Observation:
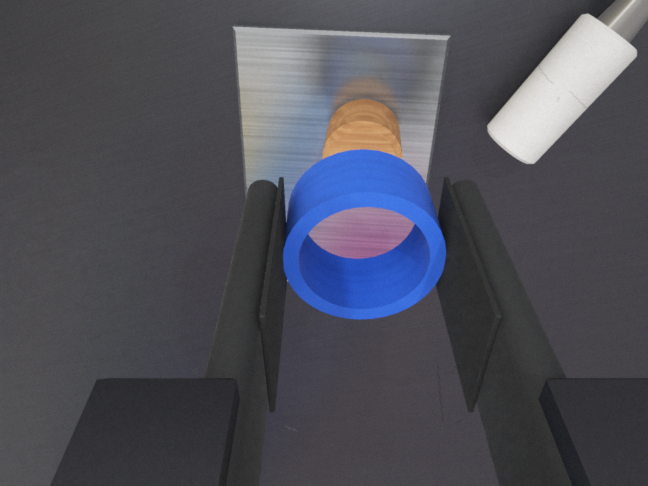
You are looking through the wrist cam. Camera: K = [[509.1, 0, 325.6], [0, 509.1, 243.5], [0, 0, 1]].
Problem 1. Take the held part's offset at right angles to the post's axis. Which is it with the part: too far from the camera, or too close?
Too close to the camera, 1.2 mm.
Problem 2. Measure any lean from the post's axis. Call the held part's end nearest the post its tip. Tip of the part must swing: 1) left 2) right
2
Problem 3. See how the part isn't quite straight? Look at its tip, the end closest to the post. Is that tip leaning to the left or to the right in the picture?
Left
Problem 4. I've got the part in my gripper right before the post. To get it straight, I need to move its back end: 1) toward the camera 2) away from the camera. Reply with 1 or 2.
1
